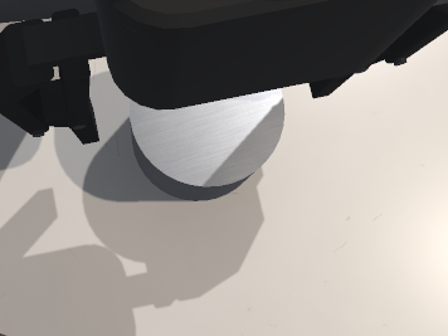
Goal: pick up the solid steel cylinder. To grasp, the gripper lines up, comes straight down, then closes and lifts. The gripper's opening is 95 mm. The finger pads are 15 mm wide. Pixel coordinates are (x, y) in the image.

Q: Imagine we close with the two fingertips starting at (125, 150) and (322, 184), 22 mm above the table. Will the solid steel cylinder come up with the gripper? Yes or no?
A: No
